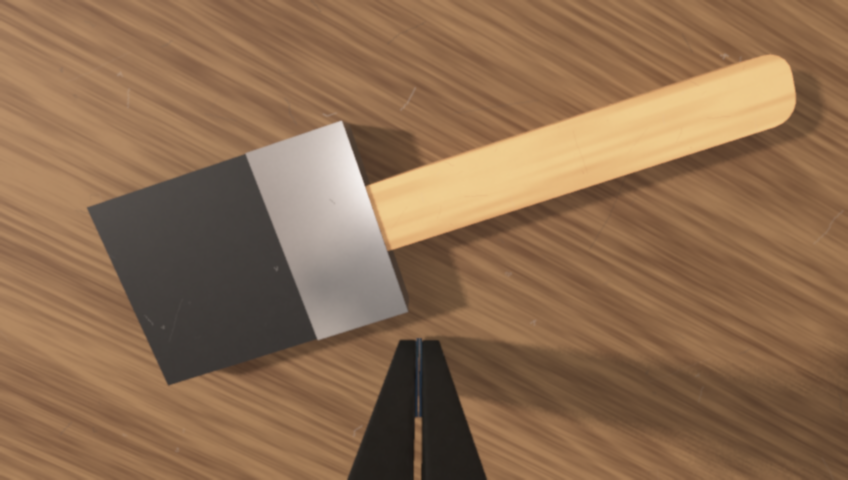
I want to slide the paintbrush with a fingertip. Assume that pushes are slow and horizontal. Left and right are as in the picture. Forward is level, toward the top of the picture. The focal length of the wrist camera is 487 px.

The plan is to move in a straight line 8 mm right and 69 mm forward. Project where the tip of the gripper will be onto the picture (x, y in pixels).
(447, 127)

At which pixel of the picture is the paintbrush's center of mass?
(374, 217)

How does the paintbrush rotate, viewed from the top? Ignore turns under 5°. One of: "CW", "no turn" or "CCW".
CCW

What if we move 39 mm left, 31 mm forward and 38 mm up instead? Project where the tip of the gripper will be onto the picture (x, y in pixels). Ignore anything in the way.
(230, 307)

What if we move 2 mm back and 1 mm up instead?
(418, 373)
